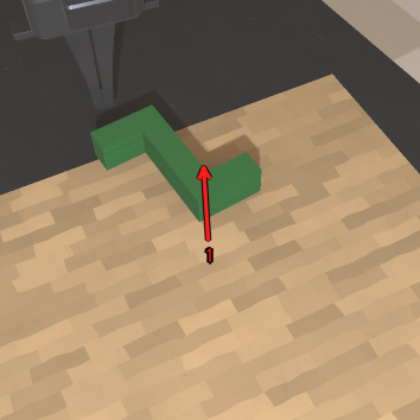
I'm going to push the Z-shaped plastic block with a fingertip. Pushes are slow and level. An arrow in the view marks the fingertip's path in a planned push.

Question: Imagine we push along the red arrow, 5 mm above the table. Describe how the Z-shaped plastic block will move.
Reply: It slides, and turns counterclockwise by about 20° (seen from above).

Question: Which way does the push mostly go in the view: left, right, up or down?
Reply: up

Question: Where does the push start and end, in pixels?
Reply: From [208, 239] to [203, 168]
